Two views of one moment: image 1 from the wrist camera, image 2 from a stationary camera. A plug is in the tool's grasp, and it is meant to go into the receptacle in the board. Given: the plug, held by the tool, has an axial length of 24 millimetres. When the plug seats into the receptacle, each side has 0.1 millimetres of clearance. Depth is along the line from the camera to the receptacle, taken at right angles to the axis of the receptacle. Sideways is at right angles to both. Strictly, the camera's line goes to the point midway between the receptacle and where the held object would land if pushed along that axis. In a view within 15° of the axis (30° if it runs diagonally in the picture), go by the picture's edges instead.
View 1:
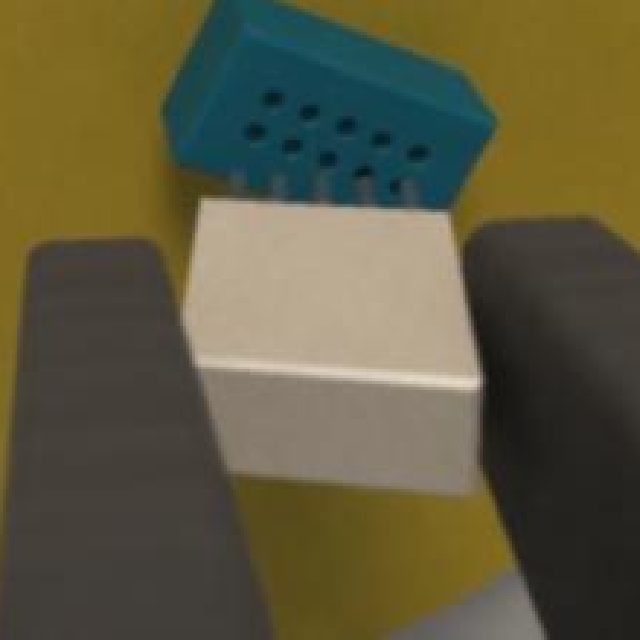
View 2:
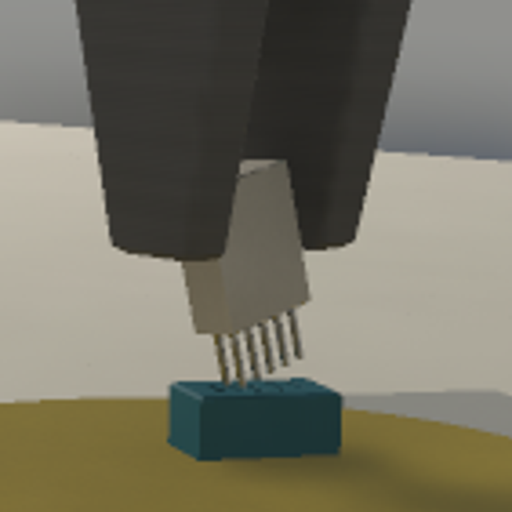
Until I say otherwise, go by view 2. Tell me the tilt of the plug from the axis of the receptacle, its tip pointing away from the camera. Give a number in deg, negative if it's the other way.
6
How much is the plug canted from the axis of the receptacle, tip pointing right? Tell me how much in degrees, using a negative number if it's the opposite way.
12
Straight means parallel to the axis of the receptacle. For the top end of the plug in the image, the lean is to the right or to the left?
left
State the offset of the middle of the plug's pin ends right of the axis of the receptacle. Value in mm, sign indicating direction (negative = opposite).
0.8
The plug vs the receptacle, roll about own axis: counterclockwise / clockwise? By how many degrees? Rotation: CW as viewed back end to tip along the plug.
Counterclockwise, 25°
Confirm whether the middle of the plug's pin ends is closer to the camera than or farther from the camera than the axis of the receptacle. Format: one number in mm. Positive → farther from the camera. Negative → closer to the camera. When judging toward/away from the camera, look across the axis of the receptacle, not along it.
-2.8
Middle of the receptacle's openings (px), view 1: (337, 145)
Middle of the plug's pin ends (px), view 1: (321, 201)
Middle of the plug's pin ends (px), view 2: (263, 371)
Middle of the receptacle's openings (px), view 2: (255, 387)
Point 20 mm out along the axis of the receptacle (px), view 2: (262, 218)
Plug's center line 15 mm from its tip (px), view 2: (240, 247)
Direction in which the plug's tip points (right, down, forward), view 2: [0.18, 0.94, 0.30]
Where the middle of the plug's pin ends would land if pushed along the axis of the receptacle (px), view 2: (262, 391)
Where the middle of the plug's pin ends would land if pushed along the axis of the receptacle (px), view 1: (312, 181)
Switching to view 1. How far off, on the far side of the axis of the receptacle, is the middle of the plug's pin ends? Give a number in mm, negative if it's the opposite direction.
1.7
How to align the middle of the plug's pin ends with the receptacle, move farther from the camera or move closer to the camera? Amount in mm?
Closer, 1.7 mm
